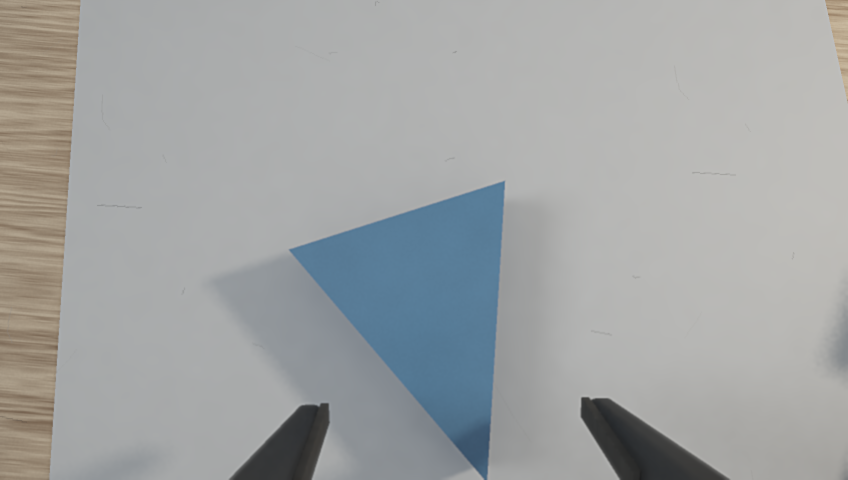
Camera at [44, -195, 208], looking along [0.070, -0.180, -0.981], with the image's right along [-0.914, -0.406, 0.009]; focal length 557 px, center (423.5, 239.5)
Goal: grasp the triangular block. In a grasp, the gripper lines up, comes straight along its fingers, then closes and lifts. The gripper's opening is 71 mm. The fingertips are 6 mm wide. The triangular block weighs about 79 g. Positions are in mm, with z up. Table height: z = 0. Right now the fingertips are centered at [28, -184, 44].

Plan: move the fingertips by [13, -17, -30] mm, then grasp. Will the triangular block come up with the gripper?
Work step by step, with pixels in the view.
Open fingertips: [328, 340] and [536, 335]
Their height above the table: 15 mm
Way in: clear.
The fingers overlap it by 13 mm from their tips.
Width at the pads: 44 mm
Once gripped, the pads press on it about 25° from head-on.
Weight: about 79 g
Center of mass: [425, 302]
The pads can hold that.
Answer: Yes.

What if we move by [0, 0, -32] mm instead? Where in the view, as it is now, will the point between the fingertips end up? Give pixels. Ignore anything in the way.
[449, 399]

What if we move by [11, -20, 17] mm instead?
[452, 324]
